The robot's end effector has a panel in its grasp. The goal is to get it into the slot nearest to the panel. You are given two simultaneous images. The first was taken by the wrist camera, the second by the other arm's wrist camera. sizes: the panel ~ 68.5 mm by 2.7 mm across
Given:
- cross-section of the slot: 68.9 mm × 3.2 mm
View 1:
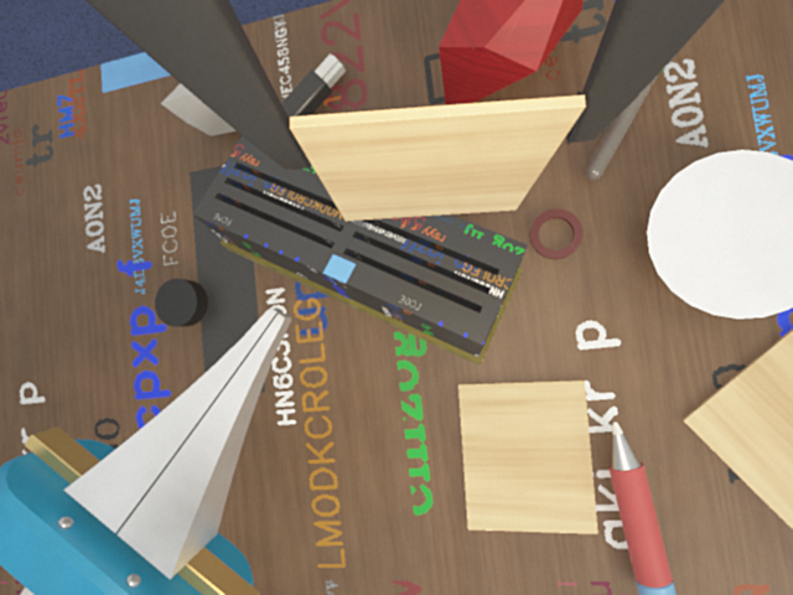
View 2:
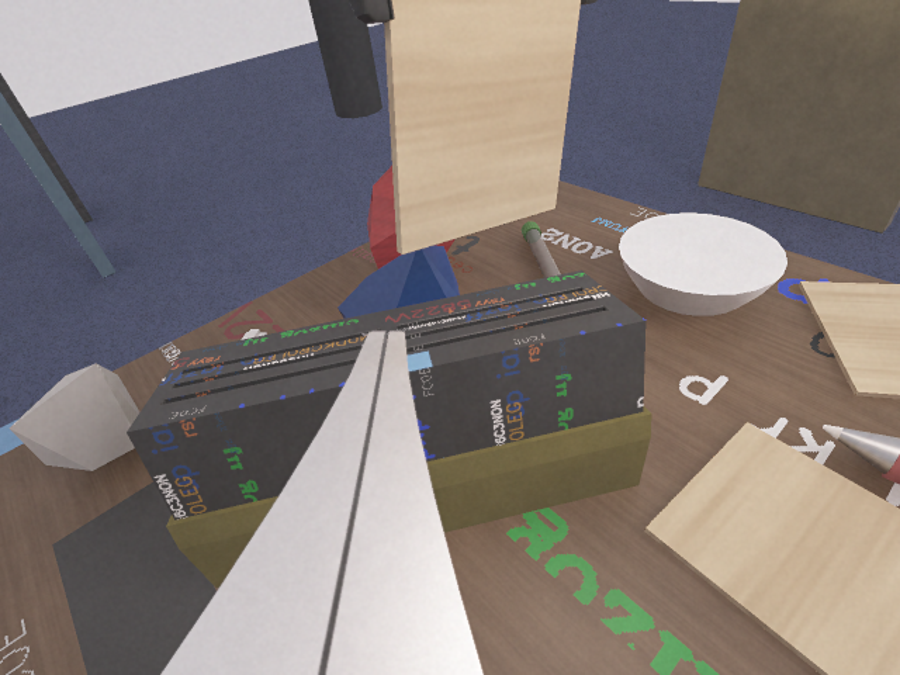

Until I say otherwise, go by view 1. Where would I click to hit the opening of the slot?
(428, 243)

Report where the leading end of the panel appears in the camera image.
(429, 212)

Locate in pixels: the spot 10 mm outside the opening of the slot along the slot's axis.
(426, 234)

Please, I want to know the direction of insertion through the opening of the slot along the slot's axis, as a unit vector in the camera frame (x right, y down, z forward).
[0.12, 0.28, 0.95]

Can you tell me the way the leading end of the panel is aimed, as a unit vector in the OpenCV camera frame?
[0.05, 0.11, 0.99]

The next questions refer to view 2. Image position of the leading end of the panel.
(484, 228)

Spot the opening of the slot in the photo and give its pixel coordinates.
(491, 307)

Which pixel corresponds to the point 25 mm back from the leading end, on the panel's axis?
(487, 151)

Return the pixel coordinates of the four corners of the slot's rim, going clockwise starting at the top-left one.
(397, 325), (581, 287), (584, 290), (397, 328)

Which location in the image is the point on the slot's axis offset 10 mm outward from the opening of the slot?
(488, 281)

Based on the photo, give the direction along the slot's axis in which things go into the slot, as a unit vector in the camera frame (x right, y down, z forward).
[0.15, 0.88, 0.45]

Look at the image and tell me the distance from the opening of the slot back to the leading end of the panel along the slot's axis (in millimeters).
28.3

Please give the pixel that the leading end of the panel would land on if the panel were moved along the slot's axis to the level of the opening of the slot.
(493, 304)

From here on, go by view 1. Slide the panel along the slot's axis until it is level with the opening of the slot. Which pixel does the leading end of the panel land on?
(432, 240)

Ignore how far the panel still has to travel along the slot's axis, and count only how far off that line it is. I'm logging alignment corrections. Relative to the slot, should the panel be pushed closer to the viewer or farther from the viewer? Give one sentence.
It should be pushed closer to the viewer.

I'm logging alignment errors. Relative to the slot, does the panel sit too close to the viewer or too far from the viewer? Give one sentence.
It sits too far from the viewer.

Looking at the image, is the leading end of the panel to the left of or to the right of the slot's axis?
Right

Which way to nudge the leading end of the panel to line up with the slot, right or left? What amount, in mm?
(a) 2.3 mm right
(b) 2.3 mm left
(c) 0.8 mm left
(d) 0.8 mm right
b

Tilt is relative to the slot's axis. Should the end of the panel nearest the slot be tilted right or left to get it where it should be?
right

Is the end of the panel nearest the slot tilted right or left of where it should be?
left

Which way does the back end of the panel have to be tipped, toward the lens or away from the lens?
Away from the lens

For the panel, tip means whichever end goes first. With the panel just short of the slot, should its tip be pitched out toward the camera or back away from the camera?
Out toward the camera

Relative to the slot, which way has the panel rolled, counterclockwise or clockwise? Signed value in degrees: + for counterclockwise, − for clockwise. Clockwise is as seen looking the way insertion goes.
+28.3
